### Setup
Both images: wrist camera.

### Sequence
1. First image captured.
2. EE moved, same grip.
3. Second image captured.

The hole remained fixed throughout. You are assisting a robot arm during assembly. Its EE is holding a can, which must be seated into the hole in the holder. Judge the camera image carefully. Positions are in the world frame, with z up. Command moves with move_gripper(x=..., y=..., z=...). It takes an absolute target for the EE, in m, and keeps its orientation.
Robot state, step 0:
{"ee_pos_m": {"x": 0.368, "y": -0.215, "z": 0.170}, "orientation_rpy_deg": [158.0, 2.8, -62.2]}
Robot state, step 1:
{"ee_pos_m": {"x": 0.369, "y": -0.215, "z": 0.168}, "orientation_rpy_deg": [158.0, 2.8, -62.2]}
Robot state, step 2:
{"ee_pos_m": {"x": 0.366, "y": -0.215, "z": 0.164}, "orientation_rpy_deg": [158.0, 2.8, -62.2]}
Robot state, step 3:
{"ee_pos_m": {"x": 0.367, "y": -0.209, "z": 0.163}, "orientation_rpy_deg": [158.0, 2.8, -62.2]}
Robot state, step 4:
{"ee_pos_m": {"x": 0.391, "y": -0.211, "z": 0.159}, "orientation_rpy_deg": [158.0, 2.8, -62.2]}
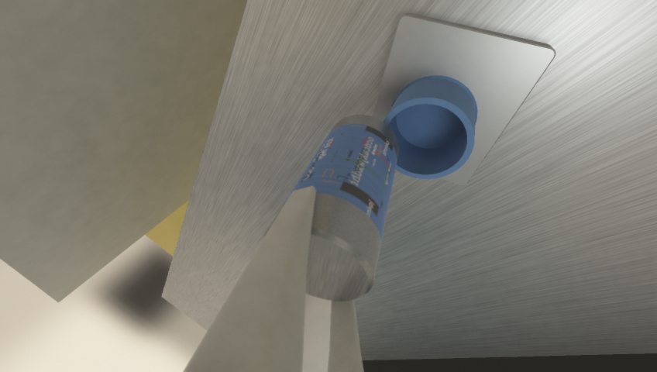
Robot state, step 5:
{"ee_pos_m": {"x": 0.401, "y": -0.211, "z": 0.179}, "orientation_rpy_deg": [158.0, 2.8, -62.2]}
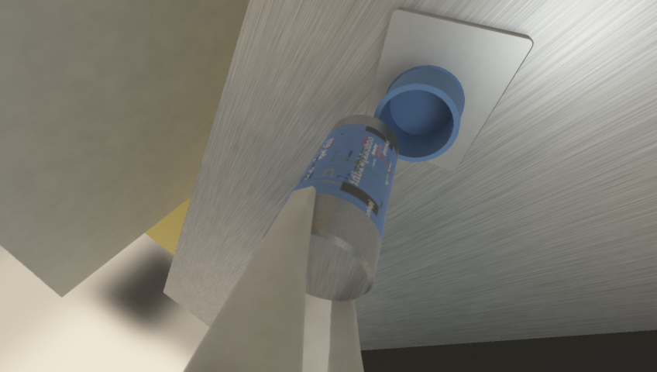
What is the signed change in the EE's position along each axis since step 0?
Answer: {"x": 0.033, "y": 0.004, "z": 0.009}
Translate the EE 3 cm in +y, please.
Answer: move_gripper(x=0.401, y=-0.181, z=0.179)
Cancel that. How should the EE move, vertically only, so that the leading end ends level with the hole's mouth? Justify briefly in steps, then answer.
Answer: Now at {"x": 0.401, "y": -0.211, "z": 0.179}
Move by {"x": 0.000, "y": 0.000, "z": -0.032}
x: 0.401 + 0.000 = 0.401
y: -0.211 + 0.000 = -0.211
z: 0.179 - 0.032 = 0.147
Answer: move_gripper(x=0.401, y=-0.211, z=0.147)
